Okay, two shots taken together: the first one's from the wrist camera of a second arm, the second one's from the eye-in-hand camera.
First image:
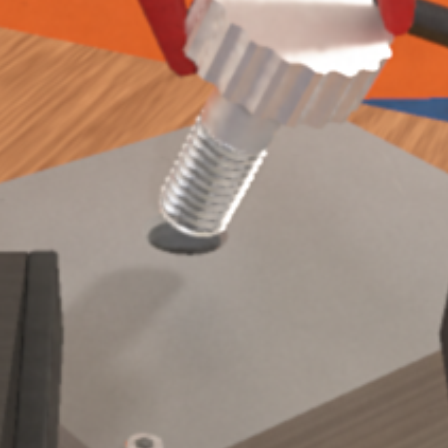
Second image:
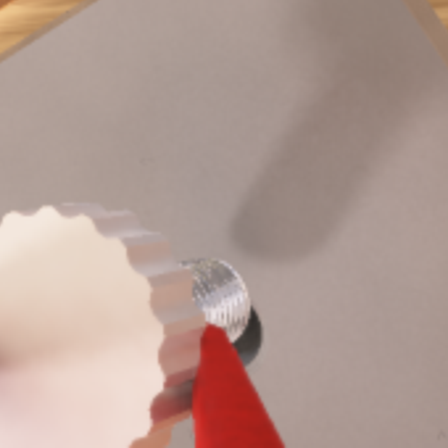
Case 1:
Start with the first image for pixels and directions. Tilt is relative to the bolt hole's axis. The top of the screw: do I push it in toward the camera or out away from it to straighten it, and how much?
Out away from the camera, 14 degrees
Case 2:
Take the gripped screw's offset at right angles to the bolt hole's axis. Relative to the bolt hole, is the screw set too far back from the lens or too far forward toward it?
Too far forward toward the lens, 8.7 mm.
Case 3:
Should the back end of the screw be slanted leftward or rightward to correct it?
It should be slanted leftward.
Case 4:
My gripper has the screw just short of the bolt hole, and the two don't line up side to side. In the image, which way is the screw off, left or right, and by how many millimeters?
Right, 0.7 mm
